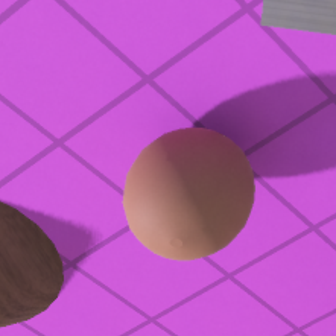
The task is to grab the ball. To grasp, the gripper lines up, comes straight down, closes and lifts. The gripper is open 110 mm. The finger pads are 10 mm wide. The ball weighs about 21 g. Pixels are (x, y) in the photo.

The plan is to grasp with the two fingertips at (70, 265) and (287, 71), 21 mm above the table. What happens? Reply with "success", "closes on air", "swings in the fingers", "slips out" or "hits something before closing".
success
